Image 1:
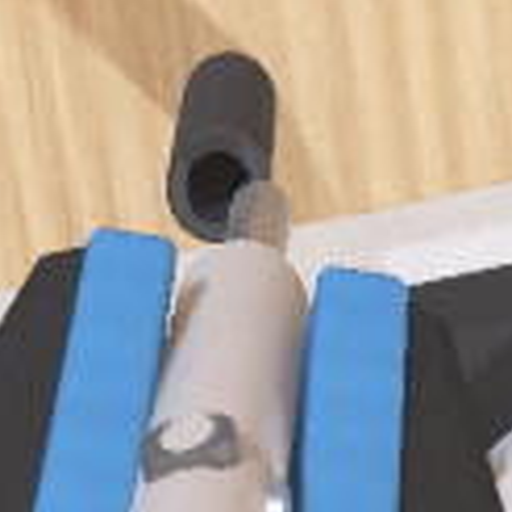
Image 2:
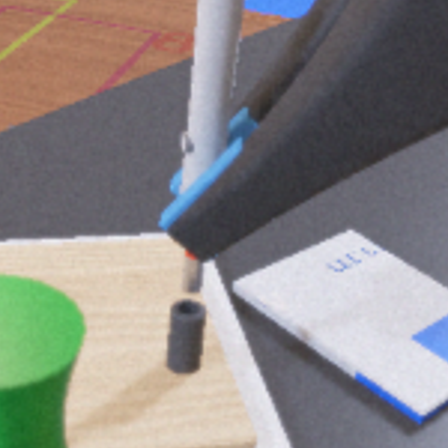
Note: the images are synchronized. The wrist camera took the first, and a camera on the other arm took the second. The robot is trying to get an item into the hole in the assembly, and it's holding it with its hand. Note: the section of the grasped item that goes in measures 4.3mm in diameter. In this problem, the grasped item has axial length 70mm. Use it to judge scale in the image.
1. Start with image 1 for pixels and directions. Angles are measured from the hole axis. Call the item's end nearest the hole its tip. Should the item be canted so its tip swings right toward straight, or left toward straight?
Left

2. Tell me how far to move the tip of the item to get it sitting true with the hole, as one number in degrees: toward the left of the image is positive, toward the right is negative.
3°

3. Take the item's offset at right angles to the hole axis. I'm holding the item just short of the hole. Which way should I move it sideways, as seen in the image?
Left.

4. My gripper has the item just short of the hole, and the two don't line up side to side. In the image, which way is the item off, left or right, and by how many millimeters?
Right, 3 mm

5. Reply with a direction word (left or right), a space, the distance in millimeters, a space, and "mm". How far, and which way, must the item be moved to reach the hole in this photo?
left 3 mm
